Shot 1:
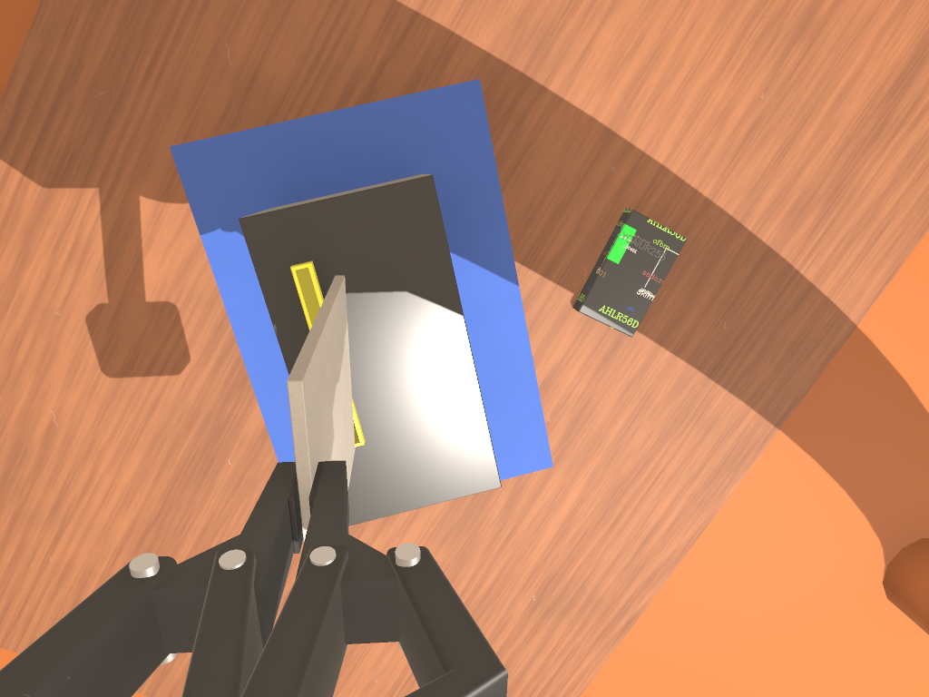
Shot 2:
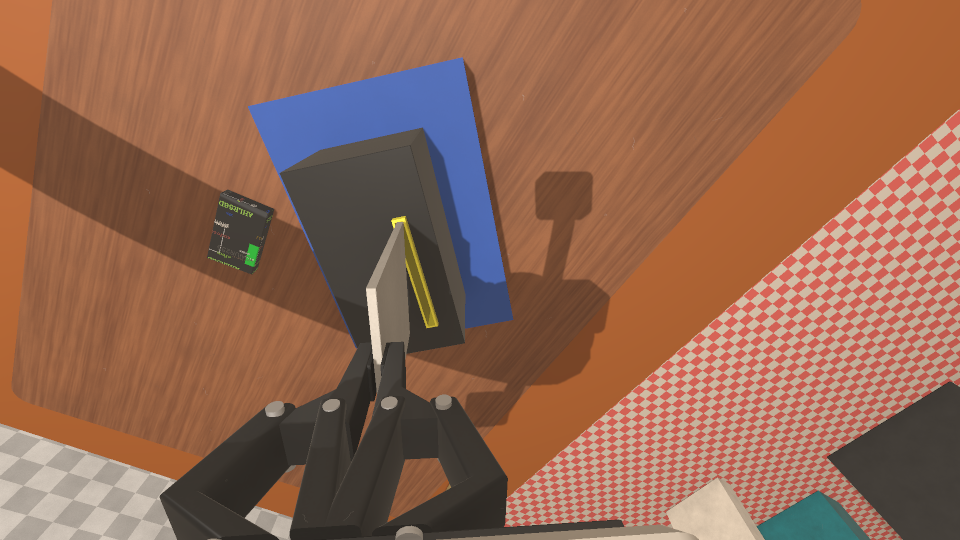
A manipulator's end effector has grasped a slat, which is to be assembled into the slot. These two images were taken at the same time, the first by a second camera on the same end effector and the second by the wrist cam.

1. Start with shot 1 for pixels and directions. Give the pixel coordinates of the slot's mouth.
(329, 360)

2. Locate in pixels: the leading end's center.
(345, 367)

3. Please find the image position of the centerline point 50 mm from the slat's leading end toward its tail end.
(326, 441)

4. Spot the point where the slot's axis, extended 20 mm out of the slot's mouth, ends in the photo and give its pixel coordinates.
(323, 379)

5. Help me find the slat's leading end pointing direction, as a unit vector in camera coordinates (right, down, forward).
[-0.08, -0.38, 0.92]

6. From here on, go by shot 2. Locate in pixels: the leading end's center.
(403, 280)

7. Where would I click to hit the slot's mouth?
(416, 277)

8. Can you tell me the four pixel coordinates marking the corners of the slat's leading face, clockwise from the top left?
(397, 221), (403, 221), (409, 332), (404, 333)

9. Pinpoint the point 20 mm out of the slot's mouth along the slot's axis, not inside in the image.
(411, 296)

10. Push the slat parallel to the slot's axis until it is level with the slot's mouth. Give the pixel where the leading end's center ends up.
(405, 276)

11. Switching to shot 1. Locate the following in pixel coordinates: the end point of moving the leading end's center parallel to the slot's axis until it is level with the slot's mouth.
(346, 362)

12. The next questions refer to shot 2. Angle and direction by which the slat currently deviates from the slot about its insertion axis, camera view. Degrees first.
13° clockwise

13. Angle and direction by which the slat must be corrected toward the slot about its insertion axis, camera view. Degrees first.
13° counterclockwise

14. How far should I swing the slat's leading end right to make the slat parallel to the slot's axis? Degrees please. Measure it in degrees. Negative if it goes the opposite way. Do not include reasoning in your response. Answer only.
1

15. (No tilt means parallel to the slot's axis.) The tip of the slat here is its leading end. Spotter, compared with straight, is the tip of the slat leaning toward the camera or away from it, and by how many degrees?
Away from the camera, 6°

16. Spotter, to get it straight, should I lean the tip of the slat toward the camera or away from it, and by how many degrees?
Toward the camera, 6°

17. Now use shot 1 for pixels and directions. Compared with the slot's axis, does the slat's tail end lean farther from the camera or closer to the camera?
farther

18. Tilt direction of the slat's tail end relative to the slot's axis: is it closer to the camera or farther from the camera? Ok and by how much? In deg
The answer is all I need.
farther, 6 degrees
